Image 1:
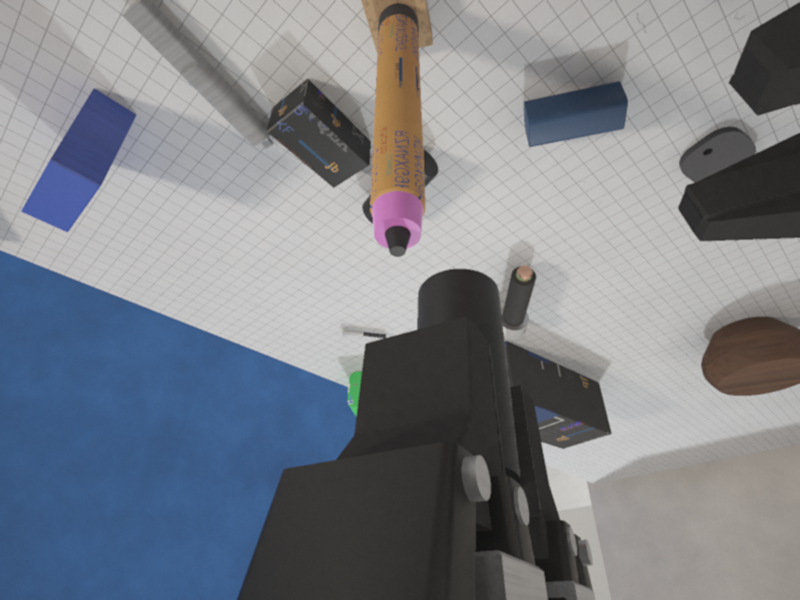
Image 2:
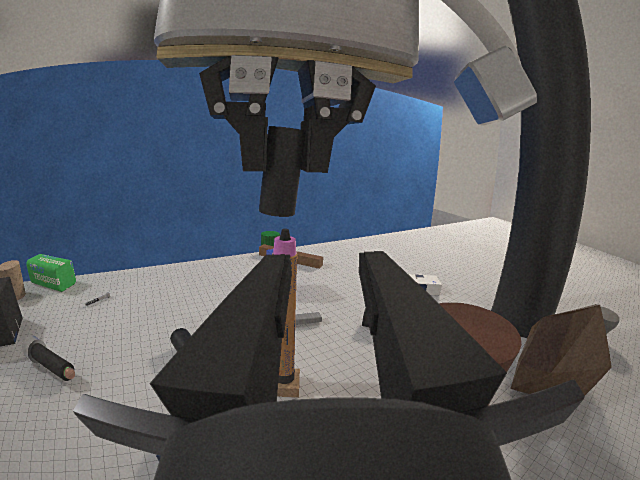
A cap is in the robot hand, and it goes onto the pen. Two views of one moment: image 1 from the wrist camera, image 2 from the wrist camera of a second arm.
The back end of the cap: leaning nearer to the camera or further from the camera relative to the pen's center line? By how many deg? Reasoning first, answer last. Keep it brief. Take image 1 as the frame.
If it were straight, the cap would be seen about 55° from end-on
It's seen about 50° from end-on
Its back end leans 55 - 50 = 5° nearer to the camera, so its leading end points further from the camera
So: 5 degrees nearer
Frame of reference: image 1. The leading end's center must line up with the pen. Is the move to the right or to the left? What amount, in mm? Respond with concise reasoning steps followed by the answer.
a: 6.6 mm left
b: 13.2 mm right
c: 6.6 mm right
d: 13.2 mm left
Leading end at (458, 294), pen at (397, 251)
Gap along the axis ≈ 12.1 mm
Pushed straight on, it lands at (454, 252)
Its miss has a component of 56.9 px to the right
Scale that way ≈ 4.3 px/mm
Offset = 56.9 / 4.3 = 13.2 mm
So: d
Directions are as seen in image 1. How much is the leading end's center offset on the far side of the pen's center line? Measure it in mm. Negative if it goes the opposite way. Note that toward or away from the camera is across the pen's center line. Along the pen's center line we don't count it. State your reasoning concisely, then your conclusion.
Image 1: leading end at (458, 294), pen at (397, 251)
Image 2: leading end at (276, 212), pen at (285, 229)
Let g be the gap along the axis, d the offset away from image 1's camera, and s the offset to the right in image 1
s ≈ 13.2 mm
In image 1 it looks 9.3 mm out along the axis: 0.76 g + 0.64 d - 0.05 s = 9.3
In image 2 it looks -4.4 mm across the axis (right is positive): -0.97 d - 0.25 s = -4.4
Solving: g = 12.2 mm, d = 1.1 mm
So: 1.1
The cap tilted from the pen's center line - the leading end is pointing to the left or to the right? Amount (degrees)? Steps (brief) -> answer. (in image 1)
Leading end at (458, 294)
10 mm back along its center line: (459, 332)
If it were straight, that would be at (461, 334)
The difference has a component of 1.7 px to the left
At about 4.86 px/mm, that's 1.7 / 4.86 = 0.3 mm
Its back end leans asin(0.3 / 10) = 2° that way, so its leading end points to the right
So: 2 degrees right
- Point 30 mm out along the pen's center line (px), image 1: (397, 368)
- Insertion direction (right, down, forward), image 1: [0.00, -0.82, 0.57]
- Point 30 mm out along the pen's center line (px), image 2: (287, 173)
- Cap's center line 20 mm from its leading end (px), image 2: (281, 171)
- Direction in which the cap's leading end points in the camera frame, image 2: [-0.14, 0.96, 0.25]
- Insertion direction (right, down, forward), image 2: [-0.06, 0.96, 0.28]
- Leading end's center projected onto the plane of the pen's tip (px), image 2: (276, 236)
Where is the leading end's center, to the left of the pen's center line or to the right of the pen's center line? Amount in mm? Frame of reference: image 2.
4.6 mm left
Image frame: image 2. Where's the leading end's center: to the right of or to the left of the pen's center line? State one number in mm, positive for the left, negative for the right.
4.6
